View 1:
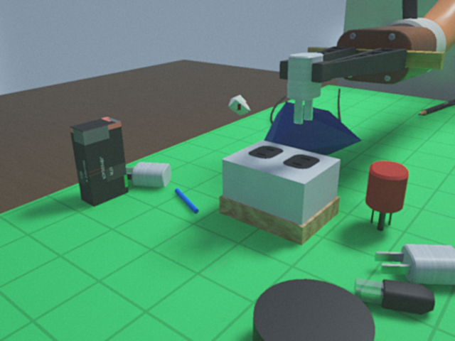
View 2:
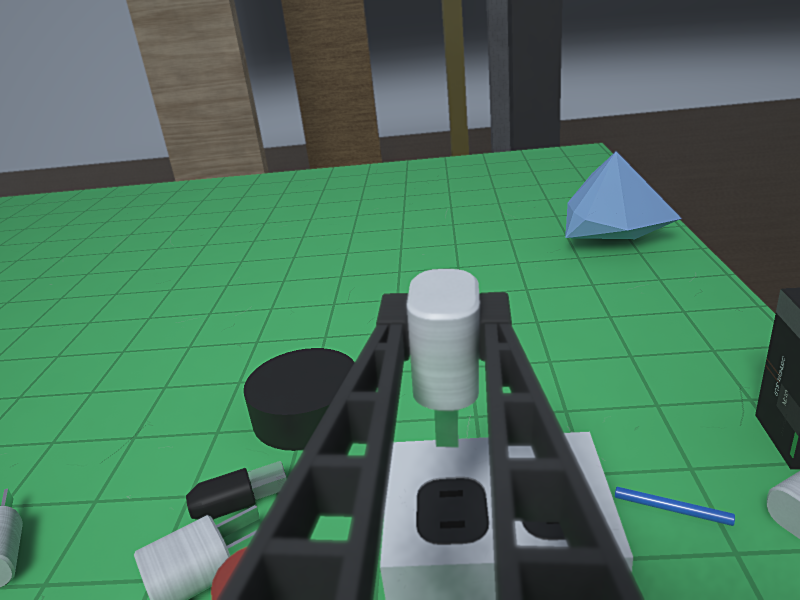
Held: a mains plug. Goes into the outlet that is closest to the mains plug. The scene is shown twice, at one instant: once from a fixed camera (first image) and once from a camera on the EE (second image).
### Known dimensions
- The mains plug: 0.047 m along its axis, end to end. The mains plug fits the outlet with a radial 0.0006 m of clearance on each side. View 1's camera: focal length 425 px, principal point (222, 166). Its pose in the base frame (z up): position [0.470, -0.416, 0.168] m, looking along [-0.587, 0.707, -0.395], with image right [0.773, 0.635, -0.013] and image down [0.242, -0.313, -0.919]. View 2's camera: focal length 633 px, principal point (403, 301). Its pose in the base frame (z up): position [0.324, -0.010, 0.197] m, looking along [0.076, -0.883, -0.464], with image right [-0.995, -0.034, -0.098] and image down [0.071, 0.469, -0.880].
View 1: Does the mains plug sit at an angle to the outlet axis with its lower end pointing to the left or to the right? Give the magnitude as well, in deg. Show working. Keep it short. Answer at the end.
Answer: Lower end at (303, 121)
30 mm back along its center line: (304, 79)
If it were straight, that would be at (305, 79)
The difference has a component of 0.9 px to the left
At about 1.47 px/mm, that's 0.9 / 1.47 = 0.6 mm
Its top leans asin(0.6 / 30) = 1° that way, so its lower end points to the right
=> Right, 1°

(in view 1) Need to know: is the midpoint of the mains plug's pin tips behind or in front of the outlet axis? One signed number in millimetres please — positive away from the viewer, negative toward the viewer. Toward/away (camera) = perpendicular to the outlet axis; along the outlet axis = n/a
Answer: +0.2

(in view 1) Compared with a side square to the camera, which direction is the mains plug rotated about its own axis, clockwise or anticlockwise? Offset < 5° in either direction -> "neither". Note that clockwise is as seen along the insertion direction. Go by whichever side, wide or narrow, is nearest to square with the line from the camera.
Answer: Clockwise

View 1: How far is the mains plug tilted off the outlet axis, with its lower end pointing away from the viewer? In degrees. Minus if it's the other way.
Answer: -3

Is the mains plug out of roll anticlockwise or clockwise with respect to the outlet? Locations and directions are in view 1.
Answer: Clockwise
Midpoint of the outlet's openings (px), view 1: (301, 161)
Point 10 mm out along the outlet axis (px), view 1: (302, 148)
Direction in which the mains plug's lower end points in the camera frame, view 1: [0.02, 0.94, 0.35]
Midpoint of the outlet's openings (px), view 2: (451, 508)
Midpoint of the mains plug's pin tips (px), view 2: (447, 431)
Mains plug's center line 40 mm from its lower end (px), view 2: (444, 312)
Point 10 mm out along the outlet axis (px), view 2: (449, 484)
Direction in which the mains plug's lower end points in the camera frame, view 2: [0.06, 0.87, 0.50]
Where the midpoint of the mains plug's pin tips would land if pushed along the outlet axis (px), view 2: (454, 508)
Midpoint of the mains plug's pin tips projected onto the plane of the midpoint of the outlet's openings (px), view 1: (300, 161)
